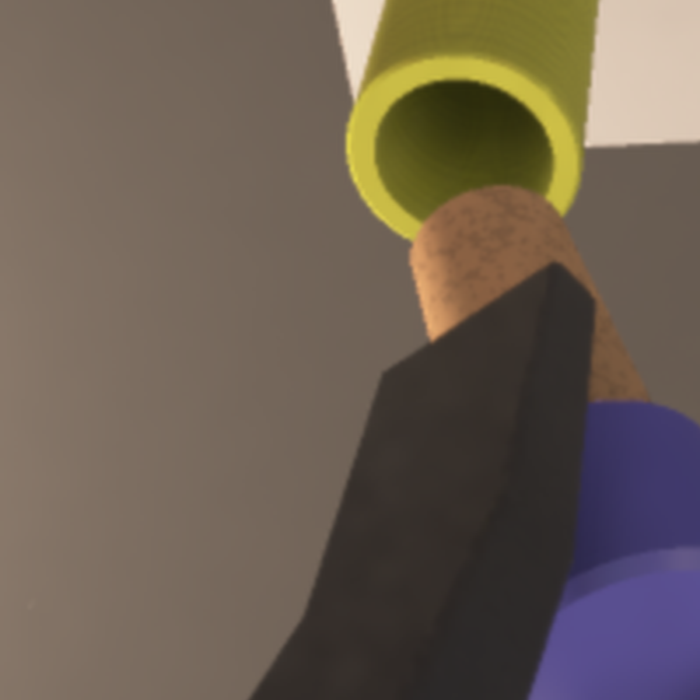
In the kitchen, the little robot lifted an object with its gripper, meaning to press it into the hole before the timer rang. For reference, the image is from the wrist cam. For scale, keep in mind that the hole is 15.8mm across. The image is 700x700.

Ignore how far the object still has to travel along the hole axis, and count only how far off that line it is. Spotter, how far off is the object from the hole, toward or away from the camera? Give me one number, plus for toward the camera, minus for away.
+1.5 mm
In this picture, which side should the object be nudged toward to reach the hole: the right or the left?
It should be nudged toward the left.
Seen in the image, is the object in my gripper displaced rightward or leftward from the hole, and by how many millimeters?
Rightward, 3.3 mm
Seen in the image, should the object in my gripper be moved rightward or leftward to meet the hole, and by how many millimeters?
Leftward, 3.3 mm
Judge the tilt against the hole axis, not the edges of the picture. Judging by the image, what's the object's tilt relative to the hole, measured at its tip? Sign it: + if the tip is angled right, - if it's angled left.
-20°
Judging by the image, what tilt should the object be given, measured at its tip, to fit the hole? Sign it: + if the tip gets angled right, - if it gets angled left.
20°
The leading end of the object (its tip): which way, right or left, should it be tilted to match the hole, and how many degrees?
Right, 20°
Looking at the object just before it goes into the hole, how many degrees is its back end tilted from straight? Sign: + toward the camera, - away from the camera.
-5°
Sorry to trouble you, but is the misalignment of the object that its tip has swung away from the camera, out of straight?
No
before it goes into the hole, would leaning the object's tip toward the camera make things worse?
yes
